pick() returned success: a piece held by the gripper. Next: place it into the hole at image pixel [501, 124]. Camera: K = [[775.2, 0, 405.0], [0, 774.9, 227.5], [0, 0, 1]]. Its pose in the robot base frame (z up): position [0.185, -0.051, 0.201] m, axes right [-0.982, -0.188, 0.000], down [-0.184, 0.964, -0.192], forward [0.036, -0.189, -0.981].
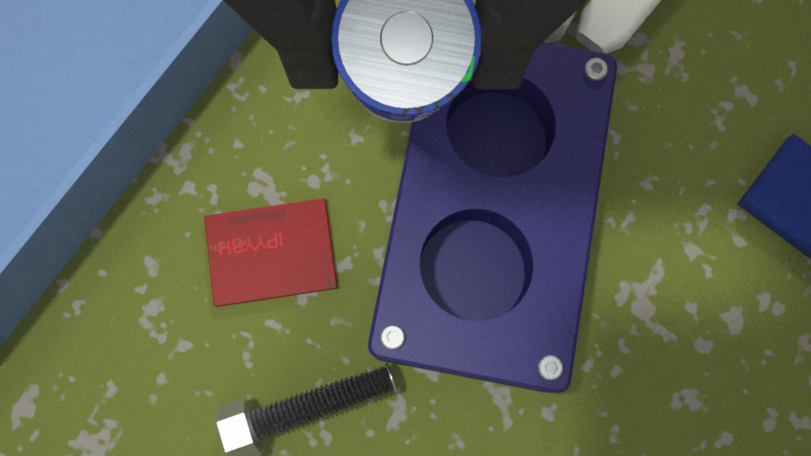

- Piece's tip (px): (402, 67)
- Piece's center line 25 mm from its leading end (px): (404, 55)
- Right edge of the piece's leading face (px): (456, 76)
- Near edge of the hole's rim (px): (493, 176)
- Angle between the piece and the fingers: 17.4 degrees
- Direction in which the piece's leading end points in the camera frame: [-0.02, -0.11, 0.99]
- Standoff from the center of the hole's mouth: 11.3 mm
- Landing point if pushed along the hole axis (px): (402, 85)
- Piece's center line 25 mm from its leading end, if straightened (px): (401, 18)
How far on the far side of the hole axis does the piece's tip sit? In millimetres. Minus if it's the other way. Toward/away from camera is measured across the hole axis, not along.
6.0
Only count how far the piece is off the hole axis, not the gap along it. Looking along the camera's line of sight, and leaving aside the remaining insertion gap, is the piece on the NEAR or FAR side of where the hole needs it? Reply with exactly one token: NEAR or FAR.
FAR
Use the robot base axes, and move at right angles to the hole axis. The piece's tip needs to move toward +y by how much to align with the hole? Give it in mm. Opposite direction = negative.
5.4
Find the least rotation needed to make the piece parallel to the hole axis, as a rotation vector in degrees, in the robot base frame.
[17, 4, 0]
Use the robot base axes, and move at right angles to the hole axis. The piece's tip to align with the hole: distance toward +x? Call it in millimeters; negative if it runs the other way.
-25.8
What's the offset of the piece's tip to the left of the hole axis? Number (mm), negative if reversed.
25.7
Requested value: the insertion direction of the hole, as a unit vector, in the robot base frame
[0.00, 0.00, -1.00]
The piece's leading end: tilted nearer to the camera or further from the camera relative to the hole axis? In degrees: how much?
Further, 16.9 degrees
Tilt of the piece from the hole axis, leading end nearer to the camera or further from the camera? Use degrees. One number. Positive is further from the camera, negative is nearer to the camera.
16.9
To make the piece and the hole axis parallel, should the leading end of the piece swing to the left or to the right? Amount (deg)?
Right, 3.9 degrees
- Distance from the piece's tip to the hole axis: 26.4 mm
